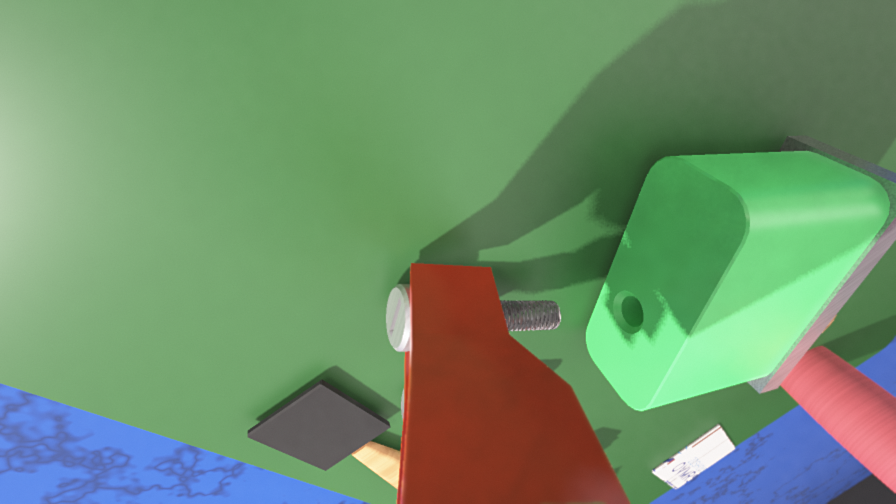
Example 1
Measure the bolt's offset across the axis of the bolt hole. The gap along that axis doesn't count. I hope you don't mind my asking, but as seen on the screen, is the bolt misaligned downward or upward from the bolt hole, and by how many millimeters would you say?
Upward, 3.5 mm
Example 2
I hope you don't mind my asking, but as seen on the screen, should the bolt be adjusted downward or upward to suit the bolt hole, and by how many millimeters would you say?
Downward, 3.5 mm
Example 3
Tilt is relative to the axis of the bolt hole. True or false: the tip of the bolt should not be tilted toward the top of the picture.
False
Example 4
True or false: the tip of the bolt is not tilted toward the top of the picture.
True
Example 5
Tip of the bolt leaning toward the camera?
No
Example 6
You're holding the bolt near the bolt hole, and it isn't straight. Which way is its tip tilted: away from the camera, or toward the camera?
away
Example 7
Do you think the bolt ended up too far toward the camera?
No
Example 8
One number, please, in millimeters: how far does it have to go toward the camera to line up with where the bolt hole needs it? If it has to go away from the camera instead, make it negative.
+2.9 mm
